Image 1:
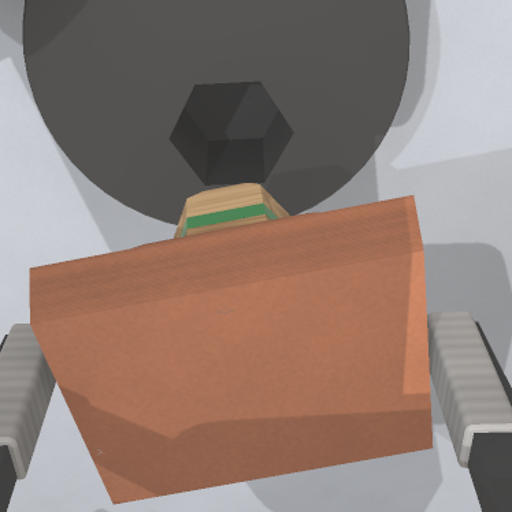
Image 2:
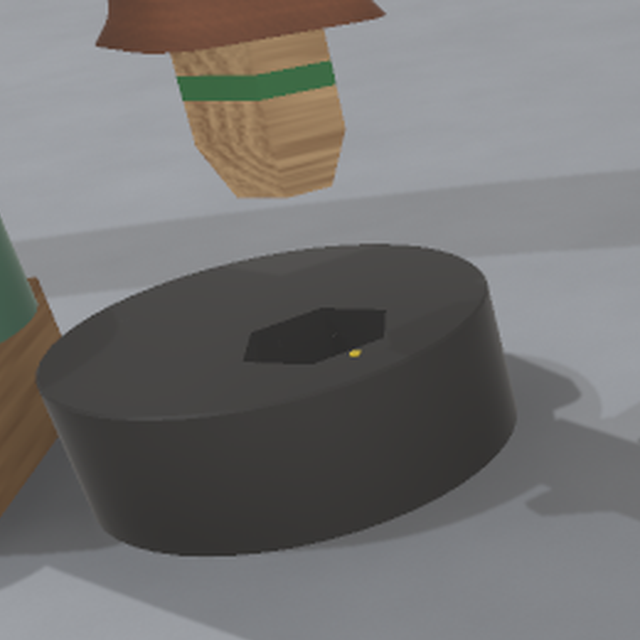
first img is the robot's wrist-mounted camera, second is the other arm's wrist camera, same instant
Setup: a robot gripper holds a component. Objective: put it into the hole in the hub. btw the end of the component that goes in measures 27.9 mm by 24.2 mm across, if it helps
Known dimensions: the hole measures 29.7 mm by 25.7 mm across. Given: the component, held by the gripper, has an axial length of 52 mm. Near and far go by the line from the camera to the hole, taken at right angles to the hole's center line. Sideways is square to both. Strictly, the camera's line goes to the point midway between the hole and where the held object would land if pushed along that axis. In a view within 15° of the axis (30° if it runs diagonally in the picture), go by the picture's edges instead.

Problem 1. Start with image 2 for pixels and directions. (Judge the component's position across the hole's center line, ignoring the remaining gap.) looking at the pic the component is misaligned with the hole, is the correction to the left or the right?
to the left
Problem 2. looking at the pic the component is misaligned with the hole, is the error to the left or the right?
to the right
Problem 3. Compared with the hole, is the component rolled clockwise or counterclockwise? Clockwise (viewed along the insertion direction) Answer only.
Counterclockwise
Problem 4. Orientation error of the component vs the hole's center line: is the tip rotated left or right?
Left
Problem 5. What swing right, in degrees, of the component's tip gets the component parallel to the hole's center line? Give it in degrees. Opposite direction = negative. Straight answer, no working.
3
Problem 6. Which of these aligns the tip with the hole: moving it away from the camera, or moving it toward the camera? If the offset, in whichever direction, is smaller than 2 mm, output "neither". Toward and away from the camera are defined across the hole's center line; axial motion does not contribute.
Away
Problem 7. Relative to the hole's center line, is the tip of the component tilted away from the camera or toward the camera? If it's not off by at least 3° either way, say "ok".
ok
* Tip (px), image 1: (233, 219)
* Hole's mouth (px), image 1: (231, 135)
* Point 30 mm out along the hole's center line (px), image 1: (229, 197)
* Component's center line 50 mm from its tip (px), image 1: (249, 384)
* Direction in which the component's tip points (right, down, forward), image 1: [-0.08, -0.58, 0.81]
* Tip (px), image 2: (284, 186)
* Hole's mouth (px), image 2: (316, 335)
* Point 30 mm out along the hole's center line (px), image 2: (267, 179)
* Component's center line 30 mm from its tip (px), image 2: (239, 4)
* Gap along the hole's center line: 29.5 mm
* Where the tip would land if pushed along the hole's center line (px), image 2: (332, 341)
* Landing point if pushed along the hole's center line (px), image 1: (234, 157)
